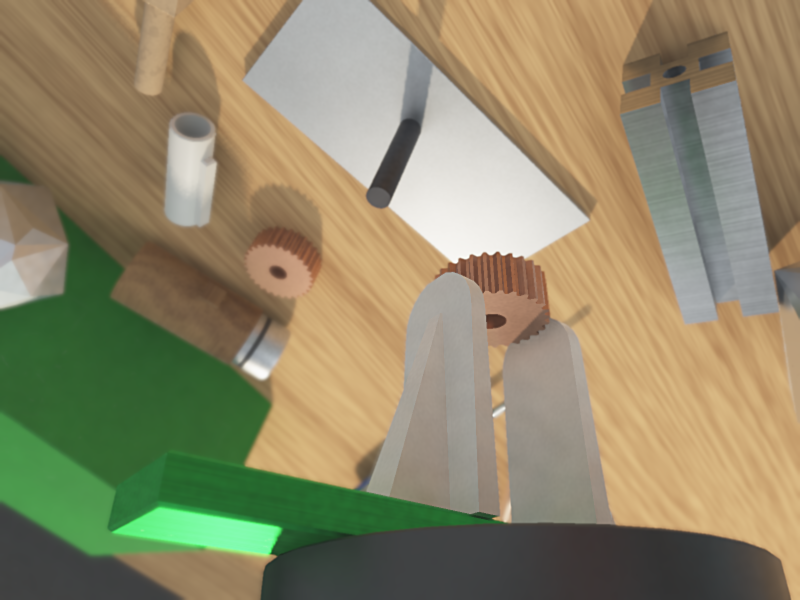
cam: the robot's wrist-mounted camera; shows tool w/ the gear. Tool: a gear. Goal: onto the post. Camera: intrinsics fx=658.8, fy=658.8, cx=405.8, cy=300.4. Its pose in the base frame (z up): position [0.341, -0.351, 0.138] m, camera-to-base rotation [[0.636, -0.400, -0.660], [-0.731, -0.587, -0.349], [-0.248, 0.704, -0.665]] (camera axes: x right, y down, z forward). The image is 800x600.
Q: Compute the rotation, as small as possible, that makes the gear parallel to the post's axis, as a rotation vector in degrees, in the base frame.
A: [-18, 0, 0]
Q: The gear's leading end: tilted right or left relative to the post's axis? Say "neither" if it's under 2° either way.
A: Left
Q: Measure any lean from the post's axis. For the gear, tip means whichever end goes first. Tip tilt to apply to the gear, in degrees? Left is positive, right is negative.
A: -15.9°
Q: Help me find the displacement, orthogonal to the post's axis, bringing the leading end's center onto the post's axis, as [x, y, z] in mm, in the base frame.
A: [-13.7, 23.5, 0.0]
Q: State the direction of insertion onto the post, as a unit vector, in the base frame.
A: [0.00, 0.00, -1.00]
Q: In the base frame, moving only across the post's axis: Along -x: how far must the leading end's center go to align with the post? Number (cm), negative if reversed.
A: 1.37
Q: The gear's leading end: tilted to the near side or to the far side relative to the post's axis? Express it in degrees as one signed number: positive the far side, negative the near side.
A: -9.2
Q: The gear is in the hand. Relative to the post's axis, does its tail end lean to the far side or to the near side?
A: Far side
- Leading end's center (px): (488, 283)
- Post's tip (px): (378, 198)
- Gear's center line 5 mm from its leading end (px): (490, 305)
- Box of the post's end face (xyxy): [365, 187, 390, 208]
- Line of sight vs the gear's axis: 57.5°
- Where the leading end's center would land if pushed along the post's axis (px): (500, 236)
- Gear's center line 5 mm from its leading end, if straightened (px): (484, 301)
